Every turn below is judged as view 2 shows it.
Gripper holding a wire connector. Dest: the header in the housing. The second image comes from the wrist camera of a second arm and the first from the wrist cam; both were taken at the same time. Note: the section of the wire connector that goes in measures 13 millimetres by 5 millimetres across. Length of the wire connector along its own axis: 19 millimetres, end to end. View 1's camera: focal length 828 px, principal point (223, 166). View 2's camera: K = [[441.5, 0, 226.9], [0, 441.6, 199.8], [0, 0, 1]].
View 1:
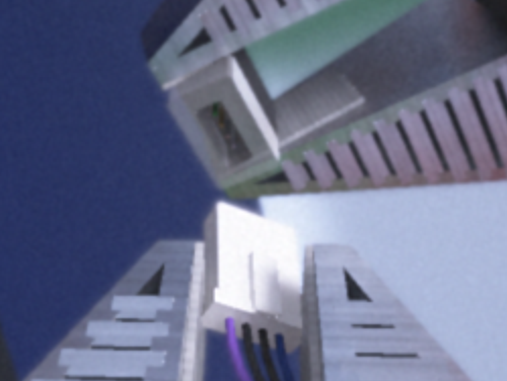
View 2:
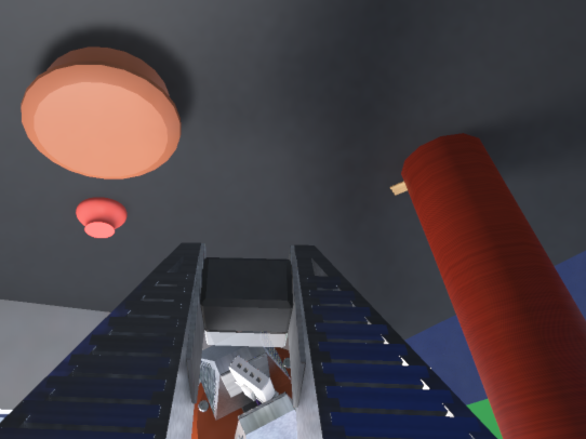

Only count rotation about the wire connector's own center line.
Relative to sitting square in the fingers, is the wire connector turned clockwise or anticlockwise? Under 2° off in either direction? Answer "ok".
anticlockwise

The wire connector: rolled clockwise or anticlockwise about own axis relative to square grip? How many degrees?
anticlockwise, 28°
